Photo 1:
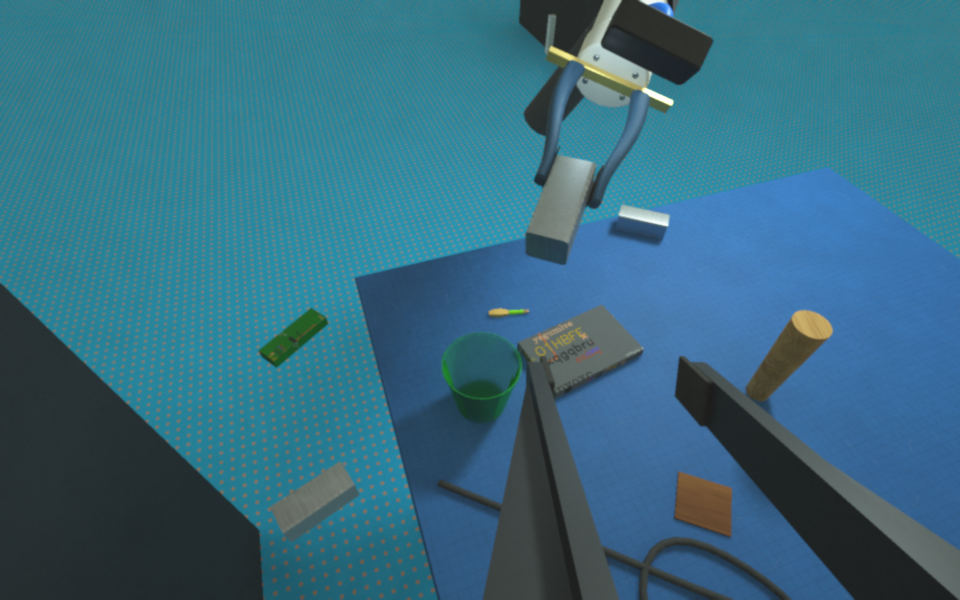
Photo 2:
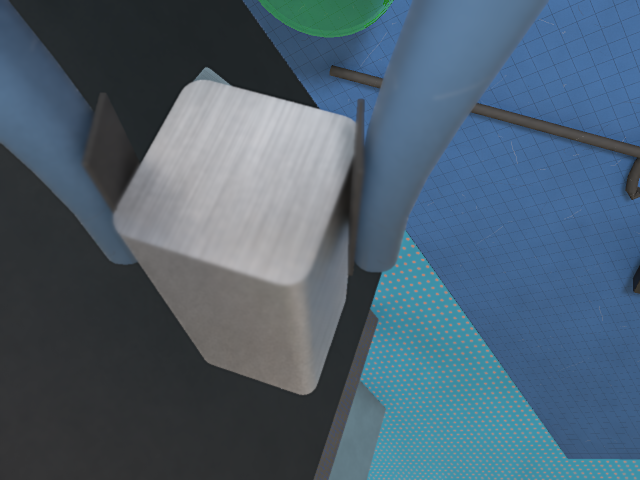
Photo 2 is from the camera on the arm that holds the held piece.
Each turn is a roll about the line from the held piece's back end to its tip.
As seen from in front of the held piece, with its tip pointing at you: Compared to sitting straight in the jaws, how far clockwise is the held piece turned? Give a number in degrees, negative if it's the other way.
-17

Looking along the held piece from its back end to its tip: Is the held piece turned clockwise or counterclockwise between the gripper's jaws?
Clockwise

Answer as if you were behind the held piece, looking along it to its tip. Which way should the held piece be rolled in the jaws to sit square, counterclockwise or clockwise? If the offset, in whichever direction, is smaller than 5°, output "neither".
Counterclockwise

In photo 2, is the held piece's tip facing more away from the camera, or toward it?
Away
